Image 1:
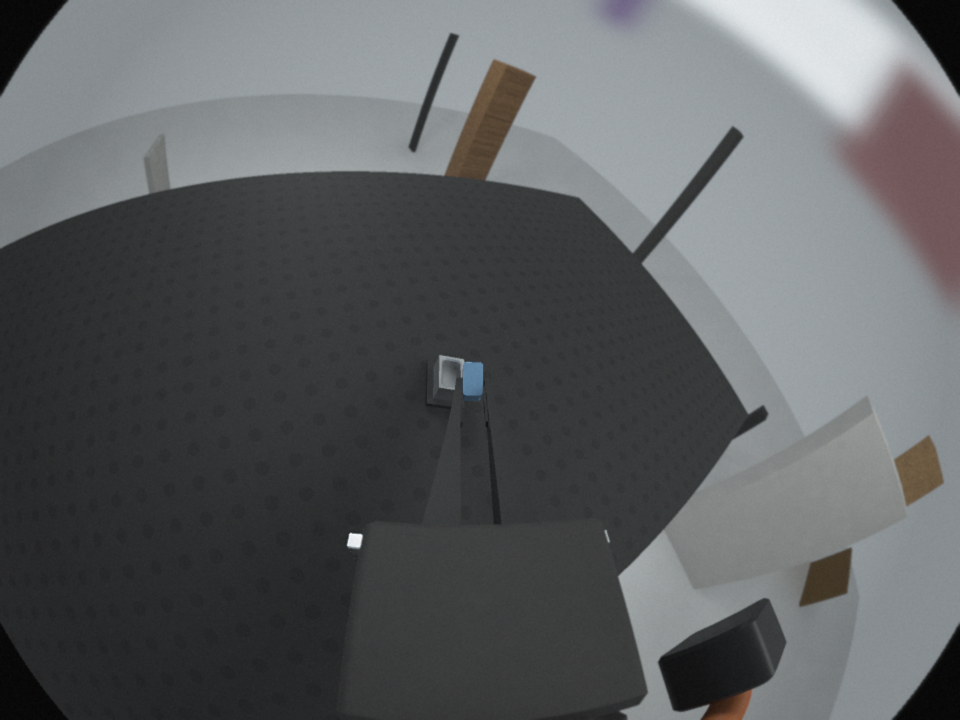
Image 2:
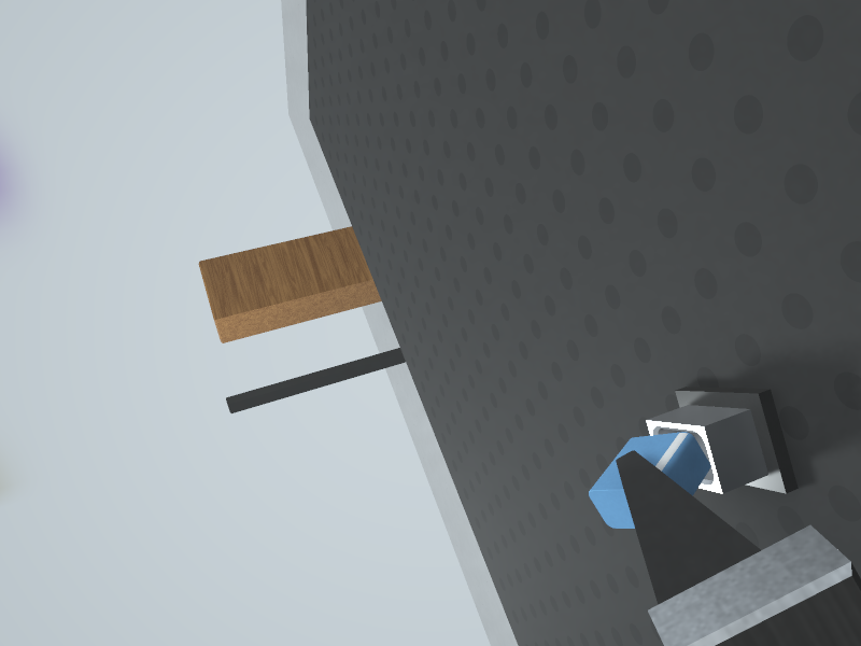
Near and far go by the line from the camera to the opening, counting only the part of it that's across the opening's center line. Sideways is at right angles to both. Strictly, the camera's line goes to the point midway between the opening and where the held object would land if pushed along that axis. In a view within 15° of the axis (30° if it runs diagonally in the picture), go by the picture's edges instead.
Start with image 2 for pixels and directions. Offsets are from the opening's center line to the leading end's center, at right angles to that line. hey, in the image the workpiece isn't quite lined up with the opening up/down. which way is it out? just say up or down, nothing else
up
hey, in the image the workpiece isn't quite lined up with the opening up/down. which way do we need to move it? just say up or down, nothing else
down
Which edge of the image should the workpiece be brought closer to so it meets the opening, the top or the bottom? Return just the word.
bottom
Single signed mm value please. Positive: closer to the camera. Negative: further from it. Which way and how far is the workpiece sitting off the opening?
18.5
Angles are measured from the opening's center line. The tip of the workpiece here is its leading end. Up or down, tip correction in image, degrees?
Down 23°
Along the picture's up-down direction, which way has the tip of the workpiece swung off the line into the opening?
Upward
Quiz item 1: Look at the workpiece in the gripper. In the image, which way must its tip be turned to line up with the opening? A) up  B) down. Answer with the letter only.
B
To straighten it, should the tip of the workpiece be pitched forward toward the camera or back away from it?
The tip should be pitched forward toward the camera.
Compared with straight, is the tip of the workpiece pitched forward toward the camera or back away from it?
The tip is pitched back away from the camera.
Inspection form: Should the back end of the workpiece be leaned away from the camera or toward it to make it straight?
The back end should be leaned 15° away from the camera.
